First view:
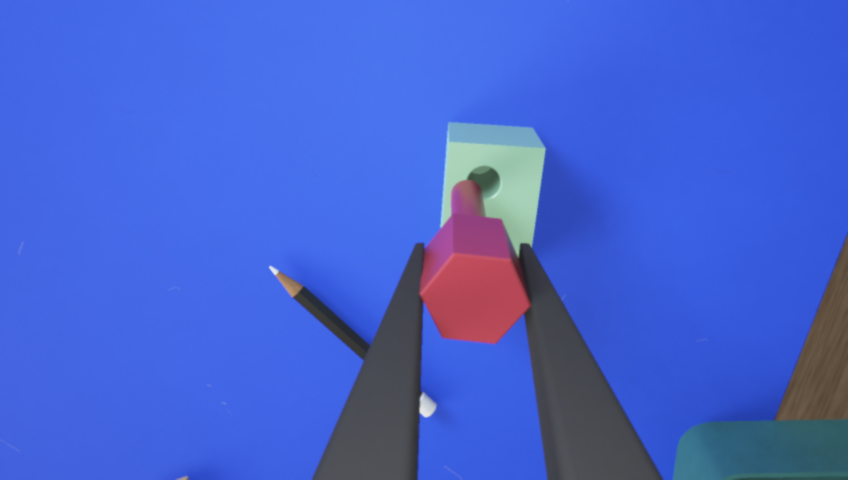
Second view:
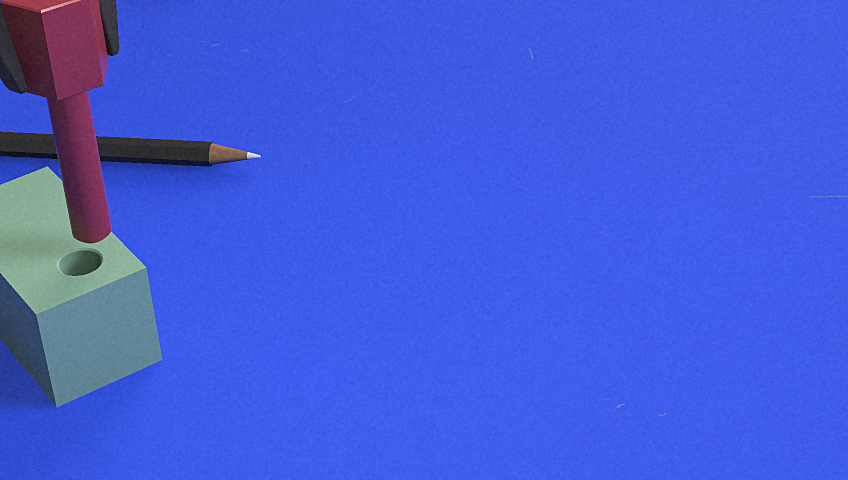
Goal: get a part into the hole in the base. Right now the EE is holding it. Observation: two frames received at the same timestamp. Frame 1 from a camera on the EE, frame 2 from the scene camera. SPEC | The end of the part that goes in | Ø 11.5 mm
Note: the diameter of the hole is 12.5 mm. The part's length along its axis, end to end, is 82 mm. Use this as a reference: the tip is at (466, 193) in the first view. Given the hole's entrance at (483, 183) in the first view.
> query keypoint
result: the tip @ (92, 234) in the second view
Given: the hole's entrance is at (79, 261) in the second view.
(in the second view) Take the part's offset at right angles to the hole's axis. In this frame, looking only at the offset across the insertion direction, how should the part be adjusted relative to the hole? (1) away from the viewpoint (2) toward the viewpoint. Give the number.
2
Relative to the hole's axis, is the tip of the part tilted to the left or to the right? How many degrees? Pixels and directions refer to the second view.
0°
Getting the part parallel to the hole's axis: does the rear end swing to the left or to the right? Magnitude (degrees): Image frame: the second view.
0°
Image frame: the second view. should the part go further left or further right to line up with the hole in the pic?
further left
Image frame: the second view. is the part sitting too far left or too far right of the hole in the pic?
too far right
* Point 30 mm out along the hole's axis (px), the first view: (489, 210)
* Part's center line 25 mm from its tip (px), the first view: (468, 217)
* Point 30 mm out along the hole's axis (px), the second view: (63, 177)
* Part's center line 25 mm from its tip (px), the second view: (79, 163)
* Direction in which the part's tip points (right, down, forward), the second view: [0.04, 0.80, 0.59]
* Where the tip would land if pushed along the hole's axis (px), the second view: (95, 248)
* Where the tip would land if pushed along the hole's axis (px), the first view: (465, 189)
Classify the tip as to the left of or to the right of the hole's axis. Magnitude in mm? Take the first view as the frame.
6.9 mm left
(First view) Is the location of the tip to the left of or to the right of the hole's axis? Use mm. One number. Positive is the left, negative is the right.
6.9
